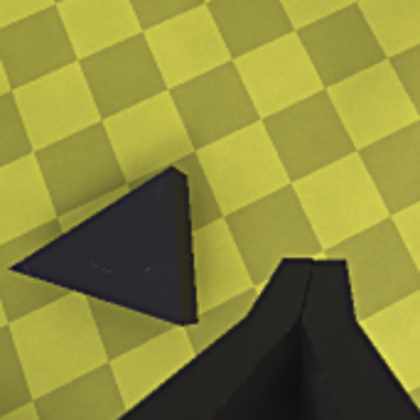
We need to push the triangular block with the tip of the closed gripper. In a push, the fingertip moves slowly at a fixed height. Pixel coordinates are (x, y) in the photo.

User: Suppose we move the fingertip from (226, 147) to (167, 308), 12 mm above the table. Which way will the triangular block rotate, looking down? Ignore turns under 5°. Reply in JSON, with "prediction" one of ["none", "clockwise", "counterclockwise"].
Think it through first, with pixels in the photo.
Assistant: In the photo, it goes mostly down.
The center of mass is at (131, 253). Projected to the push's height, it's at (127, 252).
The push's line passes right of the center of mass.
Pushing down, right of the center of mass, turns it clockwise.
Answer: {"prediction": "clockwise"}
